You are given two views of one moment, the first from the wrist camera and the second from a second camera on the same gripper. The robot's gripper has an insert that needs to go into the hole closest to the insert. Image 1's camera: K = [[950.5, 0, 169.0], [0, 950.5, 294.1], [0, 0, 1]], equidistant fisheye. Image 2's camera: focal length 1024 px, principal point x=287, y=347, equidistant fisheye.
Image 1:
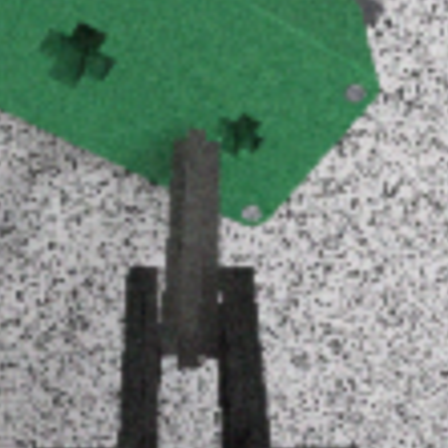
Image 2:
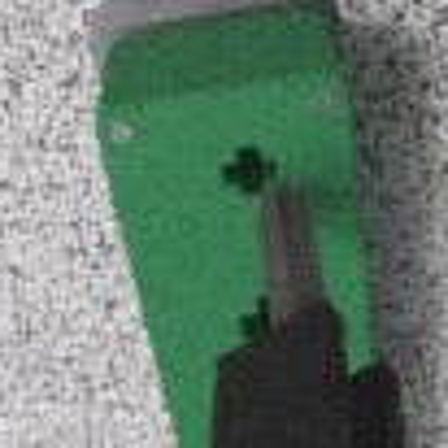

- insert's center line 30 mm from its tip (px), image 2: x=296, y=294
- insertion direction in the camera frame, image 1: [0.05, -0.71, 0.70]
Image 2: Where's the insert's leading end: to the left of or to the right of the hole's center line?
right
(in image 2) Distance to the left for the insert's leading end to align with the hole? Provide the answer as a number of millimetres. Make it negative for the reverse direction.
5.3
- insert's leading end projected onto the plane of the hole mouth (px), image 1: x=197, y=138
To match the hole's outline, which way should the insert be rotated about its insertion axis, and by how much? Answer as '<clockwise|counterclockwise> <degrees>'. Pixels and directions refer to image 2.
clockwise 30
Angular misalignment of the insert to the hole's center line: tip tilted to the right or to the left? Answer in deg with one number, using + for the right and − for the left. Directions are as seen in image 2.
0
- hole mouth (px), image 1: x=237, y=136
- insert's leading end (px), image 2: x=282, y=206
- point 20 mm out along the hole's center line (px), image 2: x=257, y=226
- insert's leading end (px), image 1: x=196, y=146
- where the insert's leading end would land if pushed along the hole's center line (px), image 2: x=280, y=198
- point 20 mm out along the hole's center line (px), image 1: x=238, y=193
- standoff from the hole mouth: 2.9 mm
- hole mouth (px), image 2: x=251, y=172
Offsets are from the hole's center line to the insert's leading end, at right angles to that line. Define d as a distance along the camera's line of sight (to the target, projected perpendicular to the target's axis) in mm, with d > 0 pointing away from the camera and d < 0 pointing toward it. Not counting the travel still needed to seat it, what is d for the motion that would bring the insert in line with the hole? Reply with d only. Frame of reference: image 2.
-7.3
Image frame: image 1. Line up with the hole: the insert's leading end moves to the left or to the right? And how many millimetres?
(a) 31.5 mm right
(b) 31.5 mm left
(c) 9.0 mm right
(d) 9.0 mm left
c
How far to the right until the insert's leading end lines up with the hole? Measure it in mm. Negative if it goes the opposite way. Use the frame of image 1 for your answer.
9.0
